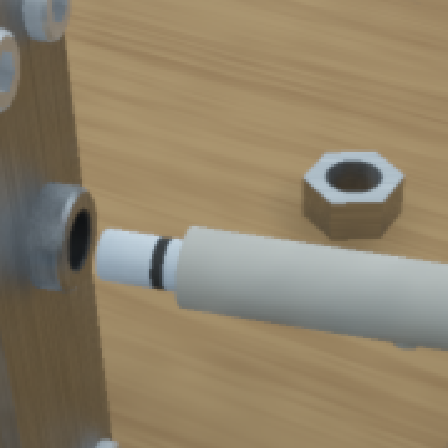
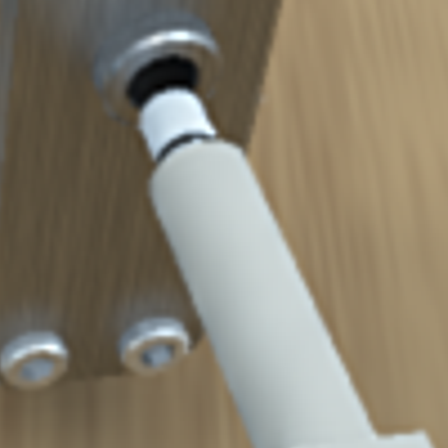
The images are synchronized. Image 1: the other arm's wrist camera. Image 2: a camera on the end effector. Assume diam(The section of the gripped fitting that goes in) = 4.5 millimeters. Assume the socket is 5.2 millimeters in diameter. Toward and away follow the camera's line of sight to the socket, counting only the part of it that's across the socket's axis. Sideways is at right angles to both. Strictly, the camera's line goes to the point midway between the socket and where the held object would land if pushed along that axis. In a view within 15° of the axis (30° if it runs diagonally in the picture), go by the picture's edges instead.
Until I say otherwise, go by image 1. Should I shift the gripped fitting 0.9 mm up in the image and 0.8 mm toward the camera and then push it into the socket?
Yes. It's already straight, so go ahead.
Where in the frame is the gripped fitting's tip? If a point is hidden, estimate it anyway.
[104, 254]
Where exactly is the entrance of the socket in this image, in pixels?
[80, 240]
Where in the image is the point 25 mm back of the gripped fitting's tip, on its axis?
[386, 298]
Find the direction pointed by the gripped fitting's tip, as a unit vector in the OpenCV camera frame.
[-0.97, -0.17, 0.20]
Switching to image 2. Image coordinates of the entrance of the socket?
[163, 83]
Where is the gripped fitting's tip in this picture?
[169, 112]
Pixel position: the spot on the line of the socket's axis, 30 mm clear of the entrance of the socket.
[288, 366]
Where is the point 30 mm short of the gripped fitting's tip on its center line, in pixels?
[295, 401]
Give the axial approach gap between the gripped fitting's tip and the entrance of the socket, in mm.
2.1 mm
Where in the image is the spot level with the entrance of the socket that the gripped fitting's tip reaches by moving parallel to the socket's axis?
[161, 95]
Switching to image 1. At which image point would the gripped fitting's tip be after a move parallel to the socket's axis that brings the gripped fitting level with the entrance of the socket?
[81, 251]
